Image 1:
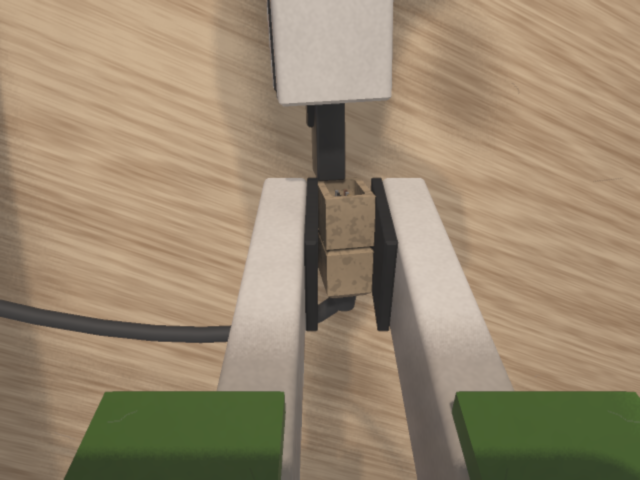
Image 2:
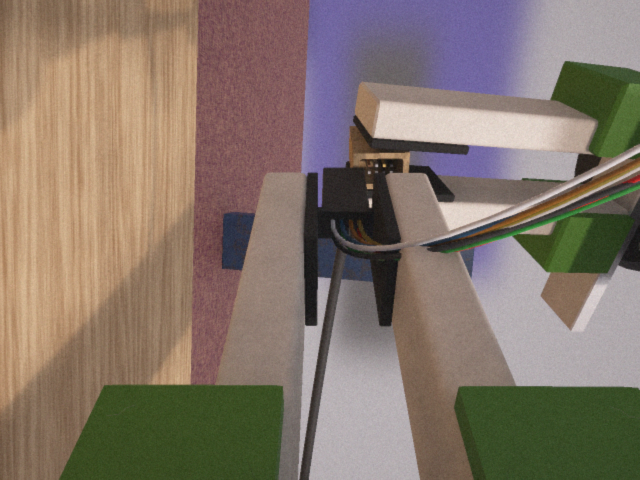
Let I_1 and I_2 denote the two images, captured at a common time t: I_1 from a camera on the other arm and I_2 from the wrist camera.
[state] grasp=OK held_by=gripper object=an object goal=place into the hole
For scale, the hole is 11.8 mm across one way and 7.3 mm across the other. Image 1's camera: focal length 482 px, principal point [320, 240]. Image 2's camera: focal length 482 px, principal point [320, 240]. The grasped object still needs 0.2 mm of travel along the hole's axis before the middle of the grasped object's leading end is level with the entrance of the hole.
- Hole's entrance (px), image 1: [343, 187]
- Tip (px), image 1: [328, 174]
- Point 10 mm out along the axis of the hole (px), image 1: [343, 141]
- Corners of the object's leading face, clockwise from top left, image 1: [312, 169], [338, 168], [346, 180], [317, 181]
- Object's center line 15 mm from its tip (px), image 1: [327, 109]
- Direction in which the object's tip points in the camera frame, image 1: [0.03, 0.92, 0.38]
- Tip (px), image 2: [343, 178]
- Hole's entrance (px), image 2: [380, 171]
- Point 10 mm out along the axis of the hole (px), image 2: [384, 187]
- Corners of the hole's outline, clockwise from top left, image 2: [359, 159], [403, 158], [402, 183], [358, 184]
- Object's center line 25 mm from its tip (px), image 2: [345, 224]
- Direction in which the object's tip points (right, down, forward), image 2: [0.02, -0.53, 0.85]
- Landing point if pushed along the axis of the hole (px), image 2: [343, 177]
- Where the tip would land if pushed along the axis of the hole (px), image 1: [328, 175]
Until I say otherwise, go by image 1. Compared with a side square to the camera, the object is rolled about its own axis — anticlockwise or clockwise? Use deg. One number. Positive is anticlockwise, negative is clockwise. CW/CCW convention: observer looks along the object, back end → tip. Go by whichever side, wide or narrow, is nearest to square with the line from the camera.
8
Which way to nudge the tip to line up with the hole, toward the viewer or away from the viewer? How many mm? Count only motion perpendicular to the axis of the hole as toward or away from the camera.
Toward, 9.6 mm
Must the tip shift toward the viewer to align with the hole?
Yes
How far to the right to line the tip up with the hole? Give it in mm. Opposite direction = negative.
3.4
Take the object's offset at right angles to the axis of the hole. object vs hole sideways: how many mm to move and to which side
3.4 mm, right
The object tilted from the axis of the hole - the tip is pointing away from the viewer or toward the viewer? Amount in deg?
Toward, 1°
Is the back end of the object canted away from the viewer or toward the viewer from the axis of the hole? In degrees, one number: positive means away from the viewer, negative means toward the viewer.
1
